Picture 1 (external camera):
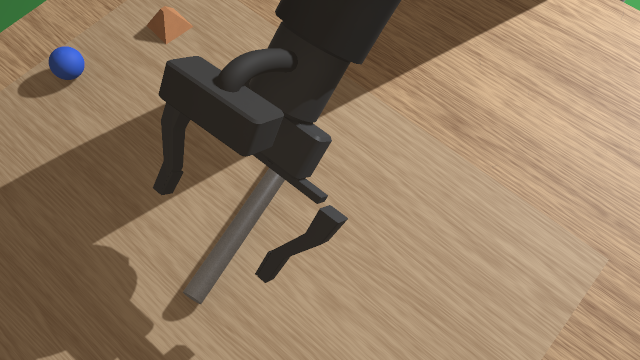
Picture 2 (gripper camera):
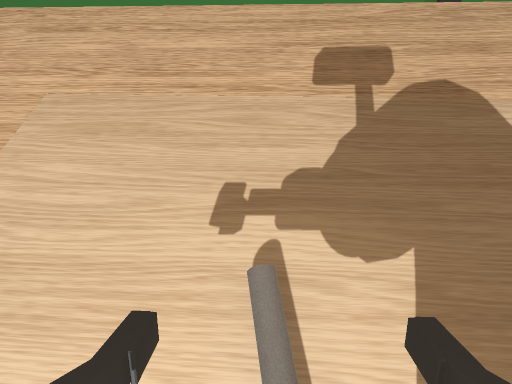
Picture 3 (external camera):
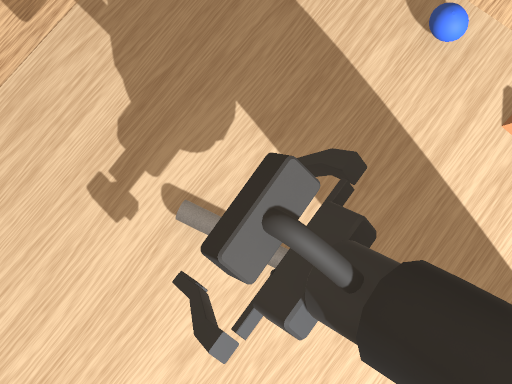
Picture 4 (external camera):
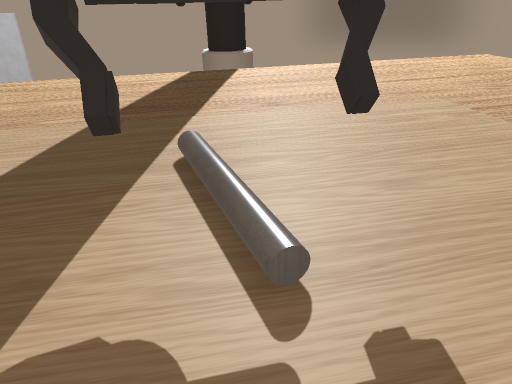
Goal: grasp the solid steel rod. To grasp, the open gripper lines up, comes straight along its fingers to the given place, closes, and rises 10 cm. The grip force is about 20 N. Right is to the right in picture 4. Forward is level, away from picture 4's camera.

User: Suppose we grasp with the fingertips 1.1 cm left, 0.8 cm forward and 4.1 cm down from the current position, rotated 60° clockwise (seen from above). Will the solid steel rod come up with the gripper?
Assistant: No.
